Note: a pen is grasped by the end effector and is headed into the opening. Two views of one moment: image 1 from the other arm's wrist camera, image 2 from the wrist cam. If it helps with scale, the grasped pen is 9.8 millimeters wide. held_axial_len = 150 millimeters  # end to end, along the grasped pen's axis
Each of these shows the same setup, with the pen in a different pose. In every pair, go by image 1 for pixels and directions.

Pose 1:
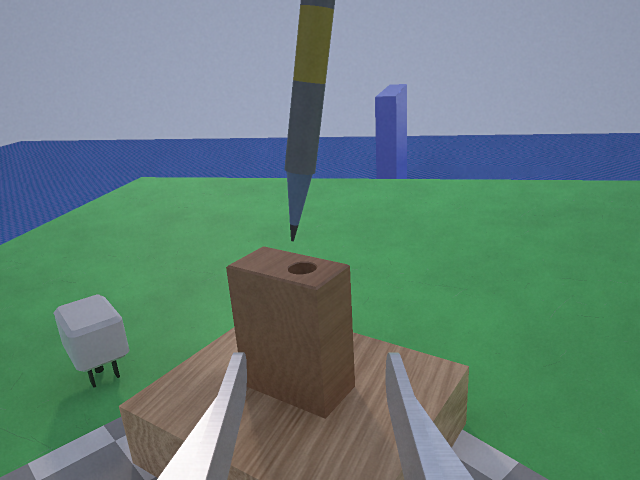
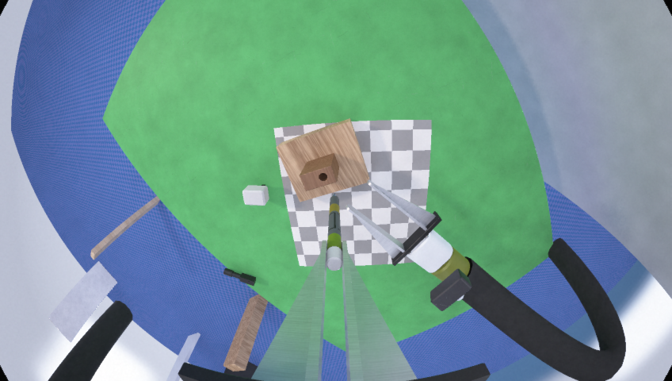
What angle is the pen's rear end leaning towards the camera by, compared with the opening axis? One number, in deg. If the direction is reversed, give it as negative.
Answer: -2
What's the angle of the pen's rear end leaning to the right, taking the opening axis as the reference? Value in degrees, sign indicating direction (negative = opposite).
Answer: +10
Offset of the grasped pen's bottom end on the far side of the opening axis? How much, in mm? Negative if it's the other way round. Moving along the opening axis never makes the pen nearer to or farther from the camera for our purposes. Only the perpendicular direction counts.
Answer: -20
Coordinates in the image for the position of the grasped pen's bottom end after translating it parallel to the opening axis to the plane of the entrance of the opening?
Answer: [296, 292]
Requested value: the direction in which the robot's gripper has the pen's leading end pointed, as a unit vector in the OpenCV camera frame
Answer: [-0.12, 0.94, 0.32]
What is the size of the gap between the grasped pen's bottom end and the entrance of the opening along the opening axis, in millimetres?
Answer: 19 mm

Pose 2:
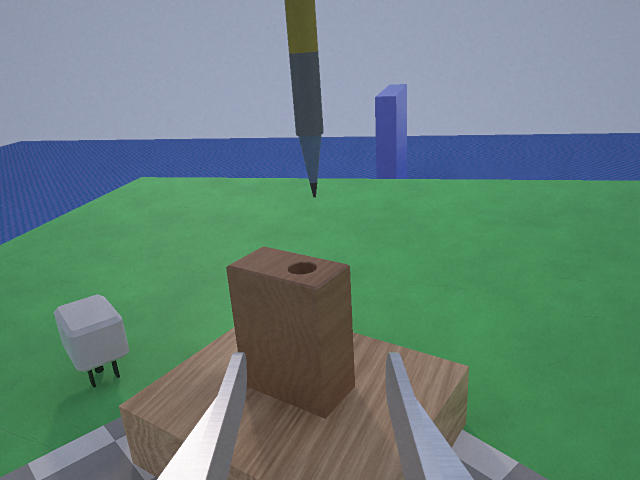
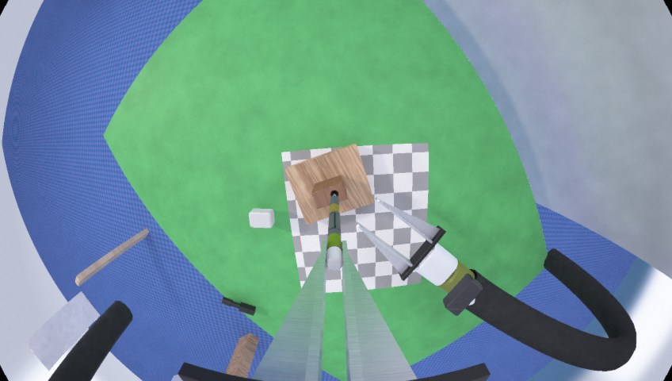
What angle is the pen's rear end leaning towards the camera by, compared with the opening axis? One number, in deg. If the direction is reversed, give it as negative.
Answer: 0
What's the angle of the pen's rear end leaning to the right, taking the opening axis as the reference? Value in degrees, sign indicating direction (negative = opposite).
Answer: 0
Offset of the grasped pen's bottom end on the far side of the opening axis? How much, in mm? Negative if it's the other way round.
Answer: +5
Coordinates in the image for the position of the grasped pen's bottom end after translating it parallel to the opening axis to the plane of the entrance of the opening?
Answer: [318, 261]
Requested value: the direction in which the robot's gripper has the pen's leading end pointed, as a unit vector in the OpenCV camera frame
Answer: [0.07, 0.92, 0.38]
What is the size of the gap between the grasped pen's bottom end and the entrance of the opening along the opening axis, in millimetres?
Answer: 26 mm

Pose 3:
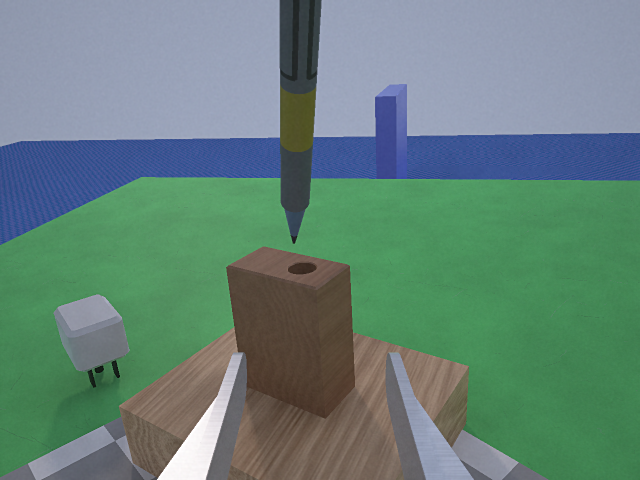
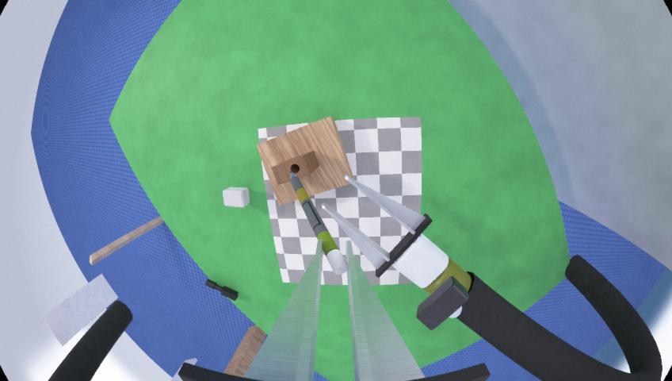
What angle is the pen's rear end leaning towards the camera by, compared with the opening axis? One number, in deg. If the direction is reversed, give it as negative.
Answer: +31
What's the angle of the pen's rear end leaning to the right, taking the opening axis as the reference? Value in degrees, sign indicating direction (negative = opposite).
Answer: +4
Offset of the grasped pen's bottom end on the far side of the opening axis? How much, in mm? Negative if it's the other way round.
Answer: +1
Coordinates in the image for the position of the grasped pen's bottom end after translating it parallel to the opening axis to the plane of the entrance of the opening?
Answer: [295, 266]
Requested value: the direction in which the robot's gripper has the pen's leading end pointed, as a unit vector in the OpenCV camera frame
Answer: [-0.06, 0.61, 0.79]
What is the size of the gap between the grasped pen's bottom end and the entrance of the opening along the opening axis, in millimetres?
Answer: 10 mm

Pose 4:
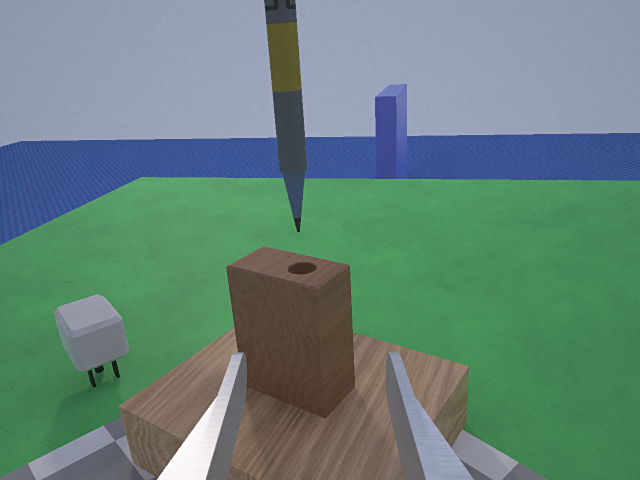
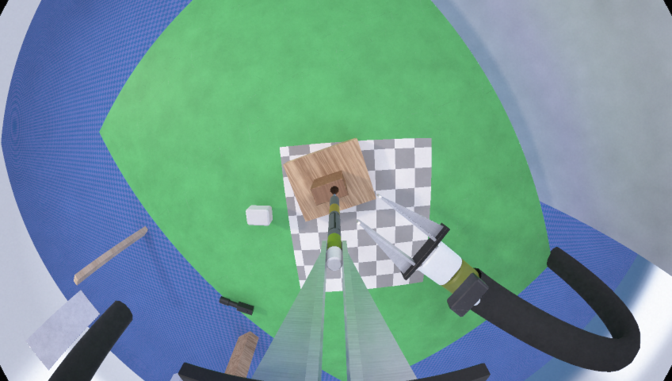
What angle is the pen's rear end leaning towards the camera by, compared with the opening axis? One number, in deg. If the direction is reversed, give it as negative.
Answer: 0
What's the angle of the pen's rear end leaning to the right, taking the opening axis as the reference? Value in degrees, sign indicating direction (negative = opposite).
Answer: 0
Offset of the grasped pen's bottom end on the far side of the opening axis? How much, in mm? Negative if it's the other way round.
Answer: 0
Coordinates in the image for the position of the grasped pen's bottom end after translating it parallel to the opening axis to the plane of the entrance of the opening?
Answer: [301, 268]
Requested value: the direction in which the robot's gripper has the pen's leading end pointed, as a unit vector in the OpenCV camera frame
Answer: [0.06, 0.93, 0.37]
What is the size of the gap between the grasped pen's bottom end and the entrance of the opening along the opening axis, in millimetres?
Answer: 15 mm

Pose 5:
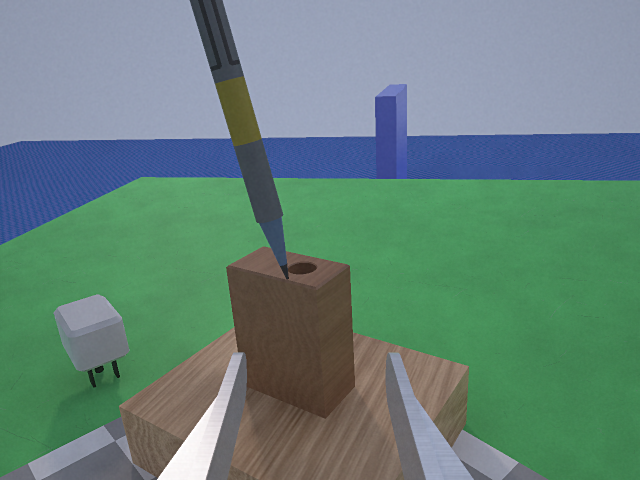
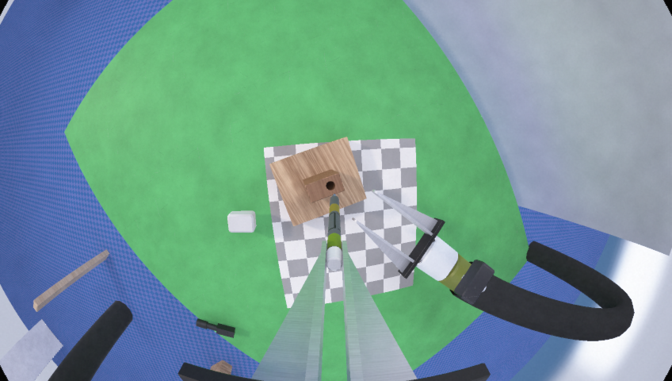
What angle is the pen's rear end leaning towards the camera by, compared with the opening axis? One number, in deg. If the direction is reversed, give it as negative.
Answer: -5
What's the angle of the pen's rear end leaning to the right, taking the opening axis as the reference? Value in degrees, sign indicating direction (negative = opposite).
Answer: -10
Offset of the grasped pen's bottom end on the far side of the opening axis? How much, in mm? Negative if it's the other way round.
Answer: -9
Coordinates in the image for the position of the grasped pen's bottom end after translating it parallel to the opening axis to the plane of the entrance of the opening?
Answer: [287, 279]
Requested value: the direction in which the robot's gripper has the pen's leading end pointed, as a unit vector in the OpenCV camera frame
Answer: [0.25, 0.93, 0.28]
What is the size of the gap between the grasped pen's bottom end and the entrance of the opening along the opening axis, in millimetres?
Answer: 0 mm
